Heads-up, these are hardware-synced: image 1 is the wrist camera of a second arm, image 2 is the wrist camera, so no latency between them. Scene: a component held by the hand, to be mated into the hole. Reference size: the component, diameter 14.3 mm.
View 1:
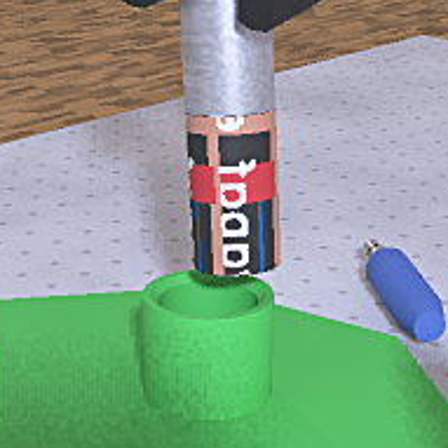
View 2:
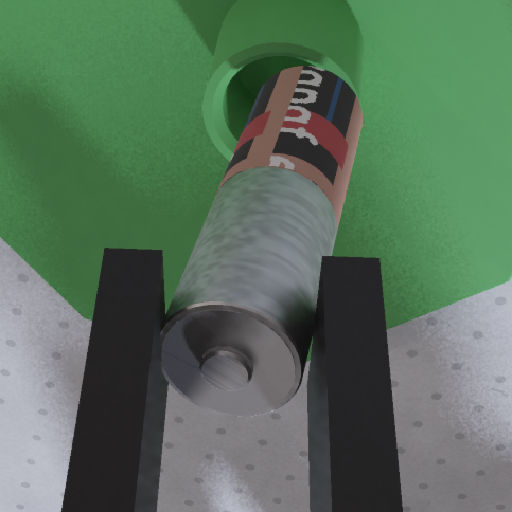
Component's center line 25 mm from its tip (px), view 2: x=274, y=219
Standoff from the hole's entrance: 4 mm
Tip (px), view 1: x=237, y=265
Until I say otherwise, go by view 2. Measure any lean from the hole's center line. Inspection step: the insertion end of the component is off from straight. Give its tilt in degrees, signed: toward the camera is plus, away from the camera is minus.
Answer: -4°
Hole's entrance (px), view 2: x=281, y=115
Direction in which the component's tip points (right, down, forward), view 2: [0.18, -0.64, 0.75]
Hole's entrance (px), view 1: x=208, y=293
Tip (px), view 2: x=308, y=115
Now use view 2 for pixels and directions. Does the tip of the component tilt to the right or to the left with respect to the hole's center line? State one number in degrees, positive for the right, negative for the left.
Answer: +6
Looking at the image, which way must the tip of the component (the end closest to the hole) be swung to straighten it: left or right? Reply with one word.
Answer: left
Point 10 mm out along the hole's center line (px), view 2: x=275, y=157
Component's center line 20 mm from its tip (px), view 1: x=231, y=144
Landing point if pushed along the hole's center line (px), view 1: x=236, y=290
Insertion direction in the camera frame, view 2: [0.09, -0.71, 0.70]
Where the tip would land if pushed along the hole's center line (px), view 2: x=310, y=97
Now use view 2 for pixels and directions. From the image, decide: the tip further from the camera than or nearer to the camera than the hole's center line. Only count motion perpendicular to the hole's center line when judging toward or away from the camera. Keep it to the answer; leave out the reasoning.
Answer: Nearer
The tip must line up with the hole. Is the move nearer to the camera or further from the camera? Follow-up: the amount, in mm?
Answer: 3 mm further
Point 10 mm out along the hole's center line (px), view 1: x=208, y=235
